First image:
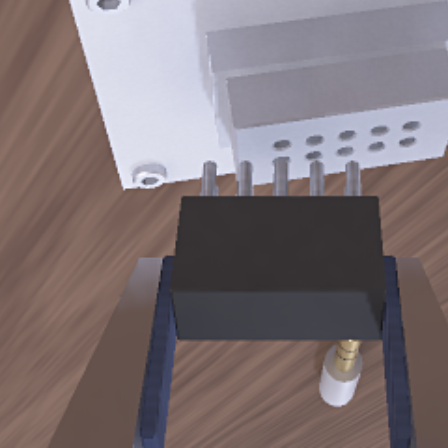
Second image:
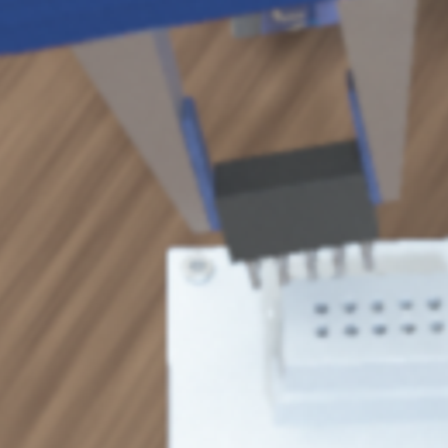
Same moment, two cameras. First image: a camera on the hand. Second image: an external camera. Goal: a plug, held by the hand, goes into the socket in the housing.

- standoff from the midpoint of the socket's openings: 7 mm
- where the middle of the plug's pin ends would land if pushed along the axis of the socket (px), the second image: [313, 292]

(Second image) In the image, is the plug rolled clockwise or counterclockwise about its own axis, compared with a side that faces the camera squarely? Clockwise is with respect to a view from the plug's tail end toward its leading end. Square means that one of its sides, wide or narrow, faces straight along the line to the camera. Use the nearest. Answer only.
clockwise

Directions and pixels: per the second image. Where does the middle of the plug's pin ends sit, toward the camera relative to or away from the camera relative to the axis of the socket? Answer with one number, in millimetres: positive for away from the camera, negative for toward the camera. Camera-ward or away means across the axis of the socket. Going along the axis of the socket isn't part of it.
5

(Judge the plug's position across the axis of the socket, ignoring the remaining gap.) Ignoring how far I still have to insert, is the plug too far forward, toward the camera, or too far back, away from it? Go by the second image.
It's too far back.
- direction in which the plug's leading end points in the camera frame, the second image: [0.18, 0.80, 0.58]
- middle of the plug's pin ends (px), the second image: [313, 268]

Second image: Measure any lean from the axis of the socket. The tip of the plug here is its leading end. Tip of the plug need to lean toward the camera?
No

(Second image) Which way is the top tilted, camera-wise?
Away from the camera.
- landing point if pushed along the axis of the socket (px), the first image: [273, 135]
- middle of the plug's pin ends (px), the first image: [281, 177]
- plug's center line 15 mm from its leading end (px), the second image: [296, 202]
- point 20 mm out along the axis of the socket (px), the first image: [374, 266]
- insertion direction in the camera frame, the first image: [-0.18, -0.78, 0.60]
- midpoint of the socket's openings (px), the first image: [346, 144]
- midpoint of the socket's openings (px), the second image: [378, 316]

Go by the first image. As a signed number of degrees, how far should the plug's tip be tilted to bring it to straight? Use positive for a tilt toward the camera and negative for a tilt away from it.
+15.2°

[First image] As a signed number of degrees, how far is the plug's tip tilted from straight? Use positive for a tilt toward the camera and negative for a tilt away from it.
-15.2°
